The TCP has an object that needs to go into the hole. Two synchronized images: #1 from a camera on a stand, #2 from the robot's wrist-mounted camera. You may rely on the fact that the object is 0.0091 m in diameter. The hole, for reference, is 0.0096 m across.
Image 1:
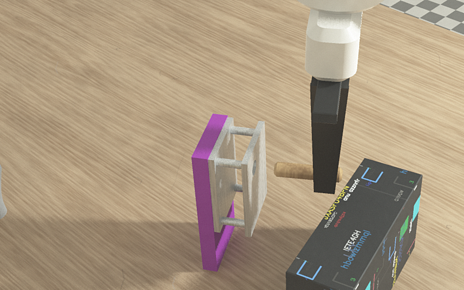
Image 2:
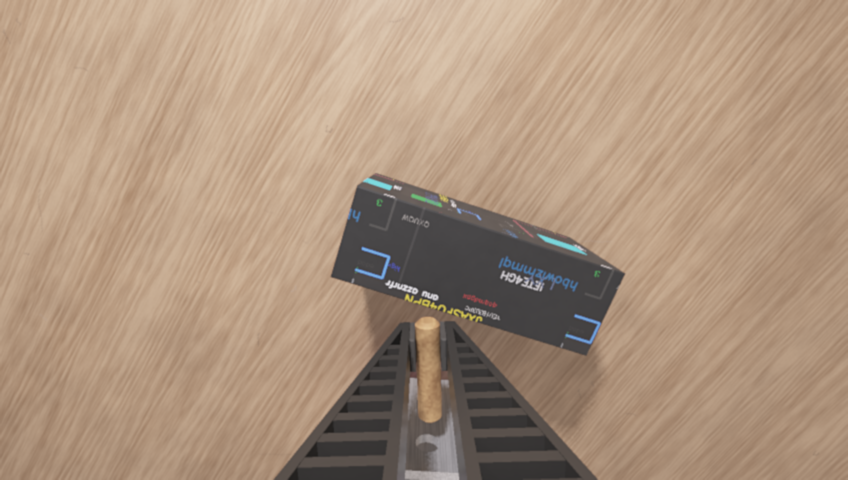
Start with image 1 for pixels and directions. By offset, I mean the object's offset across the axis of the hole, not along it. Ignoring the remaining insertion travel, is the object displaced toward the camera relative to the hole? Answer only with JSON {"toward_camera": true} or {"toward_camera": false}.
{"toward_camera": true}
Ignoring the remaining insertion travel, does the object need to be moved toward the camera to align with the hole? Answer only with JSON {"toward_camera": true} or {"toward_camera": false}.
{"toward_camera": false}
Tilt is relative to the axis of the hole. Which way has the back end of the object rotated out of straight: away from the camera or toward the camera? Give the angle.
Away from the camera, 5°
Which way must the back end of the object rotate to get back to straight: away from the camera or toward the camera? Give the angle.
Toward the camera, 5°
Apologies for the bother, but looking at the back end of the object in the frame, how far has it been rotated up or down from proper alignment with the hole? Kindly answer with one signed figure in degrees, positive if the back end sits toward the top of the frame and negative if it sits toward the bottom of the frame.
+2°
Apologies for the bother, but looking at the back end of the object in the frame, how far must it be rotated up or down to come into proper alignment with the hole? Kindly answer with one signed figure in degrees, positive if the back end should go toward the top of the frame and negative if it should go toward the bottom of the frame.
-2°
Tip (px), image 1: (274, 168)
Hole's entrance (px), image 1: (254, 167)
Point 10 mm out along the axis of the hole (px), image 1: (270, 169)
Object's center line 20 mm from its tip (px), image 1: (307, 172)
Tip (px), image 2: (430, 417)
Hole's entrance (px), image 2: (427, 443)
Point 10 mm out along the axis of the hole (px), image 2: (429, 421)
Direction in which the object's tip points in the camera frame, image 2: [0.03, 0.98, 0.21]
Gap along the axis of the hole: 12.5 mm
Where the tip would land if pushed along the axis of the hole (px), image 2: (427, 445)
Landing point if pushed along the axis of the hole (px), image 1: (254, 166)
